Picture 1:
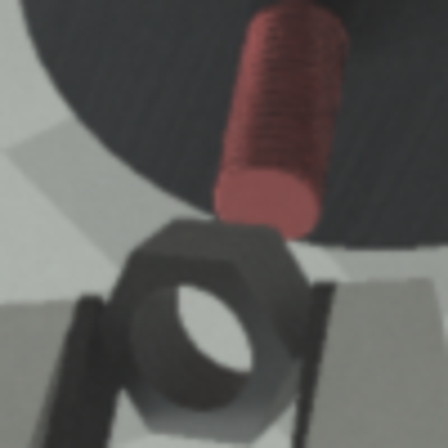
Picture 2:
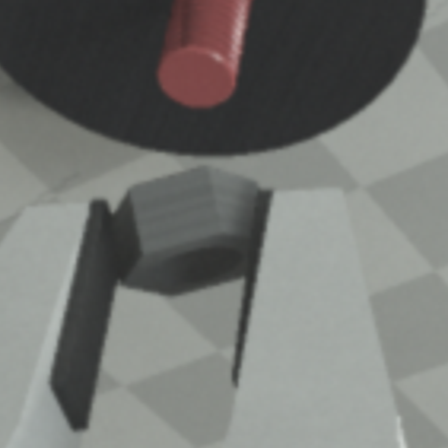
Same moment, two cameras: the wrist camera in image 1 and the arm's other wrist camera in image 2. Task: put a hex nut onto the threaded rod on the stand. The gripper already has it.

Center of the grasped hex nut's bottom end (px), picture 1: (236, 310)
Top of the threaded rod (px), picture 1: (267, 206)
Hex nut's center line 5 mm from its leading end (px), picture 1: (202, 339)
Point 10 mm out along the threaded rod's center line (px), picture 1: (249, 307)
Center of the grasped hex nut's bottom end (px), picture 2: (181, 199)
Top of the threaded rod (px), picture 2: (195, 79)
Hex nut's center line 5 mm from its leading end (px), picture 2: (192, 248)
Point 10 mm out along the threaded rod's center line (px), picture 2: (180, 150)
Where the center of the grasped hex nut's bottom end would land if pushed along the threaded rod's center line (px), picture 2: (200, 103)
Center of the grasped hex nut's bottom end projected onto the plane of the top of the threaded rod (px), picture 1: (260, 173)
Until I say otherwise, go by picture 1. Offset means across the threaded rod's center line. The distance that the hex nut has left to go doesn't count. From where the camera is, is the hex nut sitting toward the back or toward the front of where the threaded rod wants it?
front
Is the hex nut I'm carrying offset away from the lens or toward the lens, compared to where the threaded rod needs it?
It's offset toward the lens.
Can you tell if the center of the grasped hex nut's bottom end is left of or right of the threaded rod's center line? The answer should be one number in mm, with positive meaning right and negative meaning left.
-1
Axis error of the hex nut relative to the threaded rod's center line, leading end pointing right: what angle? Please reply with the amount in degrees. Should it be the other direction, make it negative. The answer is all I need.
21
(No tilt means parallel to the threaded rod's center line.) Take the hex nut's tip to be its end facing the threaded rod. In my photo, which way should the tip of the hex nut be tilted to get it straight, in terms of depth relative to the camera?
Toward the camera
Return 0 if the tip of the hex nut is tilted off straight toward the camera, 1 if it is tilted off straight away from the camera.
1
